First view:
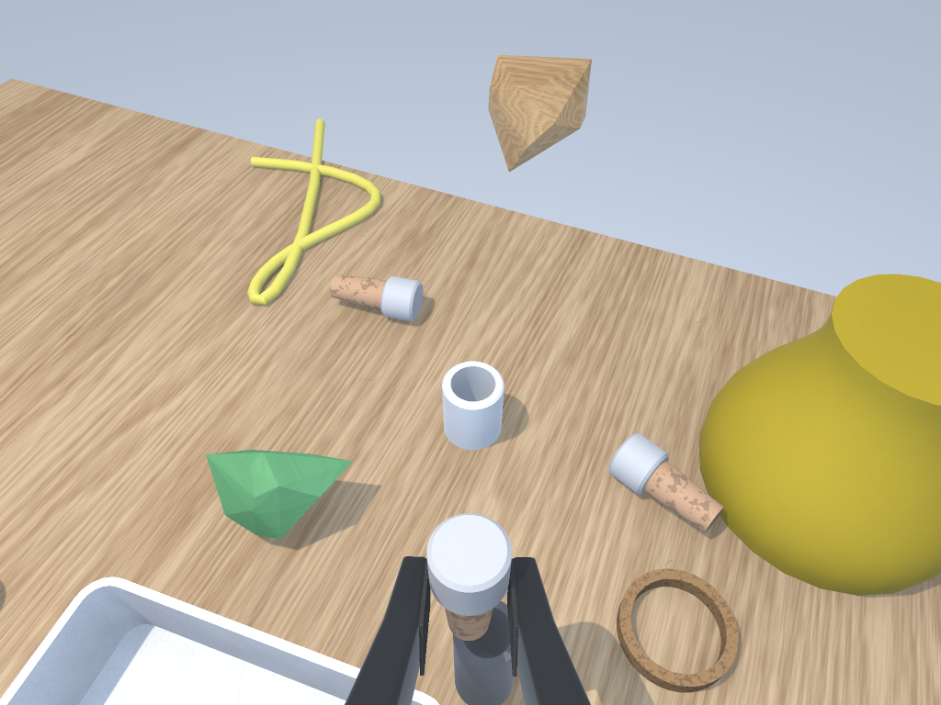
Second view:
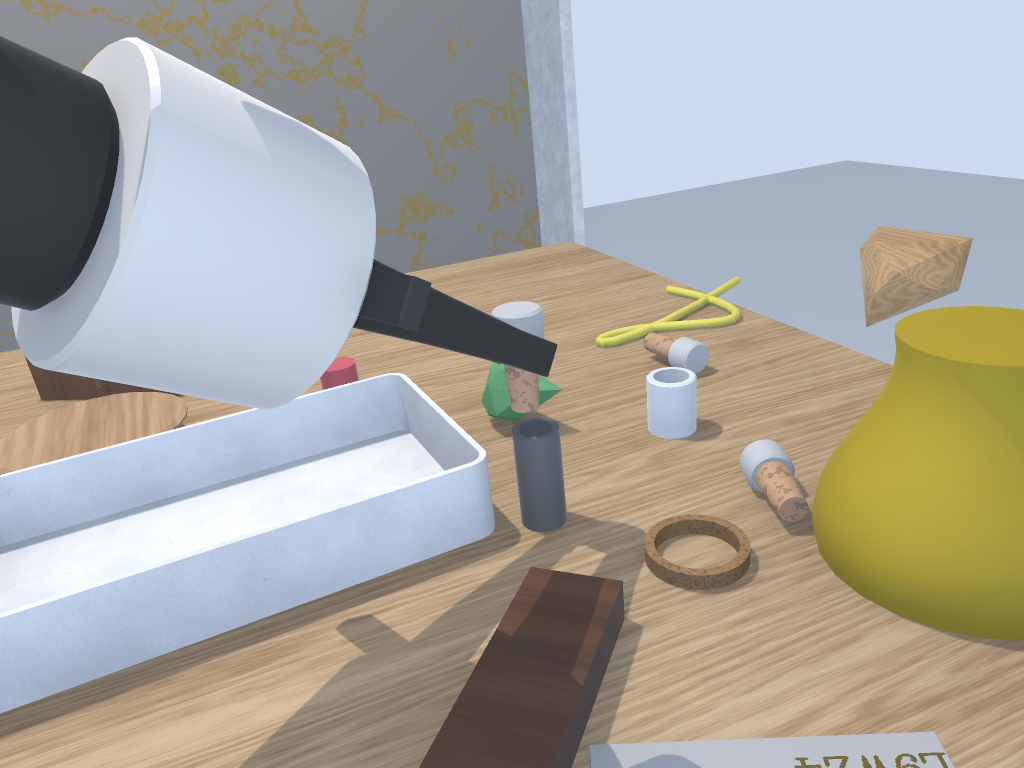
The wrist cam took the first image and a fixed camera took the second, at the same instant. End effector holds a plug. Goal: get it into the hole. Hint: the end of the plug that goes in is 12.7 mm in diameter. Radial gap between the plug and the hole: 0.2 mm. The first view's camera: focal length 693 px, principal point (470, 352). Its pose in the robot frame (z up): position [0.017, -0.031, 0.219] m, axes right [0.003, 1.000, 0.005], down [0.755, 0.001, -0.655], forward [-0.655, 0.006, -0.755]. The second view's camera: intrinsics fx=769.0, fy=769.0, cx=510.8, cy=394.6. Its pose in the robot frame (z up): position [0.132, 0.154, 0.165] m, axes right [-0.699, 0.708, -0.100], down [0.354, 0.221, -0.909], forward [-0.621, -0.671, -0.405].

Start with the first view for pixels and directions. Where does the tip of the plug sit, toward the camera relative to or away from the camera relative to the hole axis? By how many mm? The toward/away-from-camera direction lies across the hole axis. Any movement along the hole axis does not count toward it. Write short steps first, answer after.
The first view: leading end at (468, 619), hole at (487, 631)
The second view: leading end at (525, 406), hole at (535, 428)
Let g be the gap along the axis, d the offset away from the first view's camera, and s the offset to the right in the first view
s ≈ -4.7 mm
In the first view it looks 2.4 mm out along the axis: 0.33 g + 0.94 d + 0.04 s = 2.4
In the second view it looks 8.2 mm out along the axis: 0.89 g + 0.3 d - 0.33 s = 8.2
Solving: g = 7.4 mm, d = 0.1 mm
Answer: 0.1 mm away

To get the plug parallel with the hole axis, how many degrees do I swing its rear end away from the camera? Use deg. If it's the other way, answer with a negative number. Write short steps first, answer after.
If it were straight, the plug would be seen about 20° from end-on
It's seen about 21° from end-on
Its rear end leans 21 - 20 = 1° away from the camera, so its leading end points toward the camera
Answer: -1
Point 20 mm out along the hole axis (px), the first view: (489, 601)
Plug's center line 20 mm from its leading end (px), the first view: (469, 585)
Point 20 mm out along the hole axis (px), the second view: (530, 378)
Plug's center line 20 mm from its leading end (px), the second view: (520, 355)
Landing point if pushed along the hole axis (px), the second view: (527, 424)
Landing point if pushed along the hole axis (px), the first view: (468, 629)

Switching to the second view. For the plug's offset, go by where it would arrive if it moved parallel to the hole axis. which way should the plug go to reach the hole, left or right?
right

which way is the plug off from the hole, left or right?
left
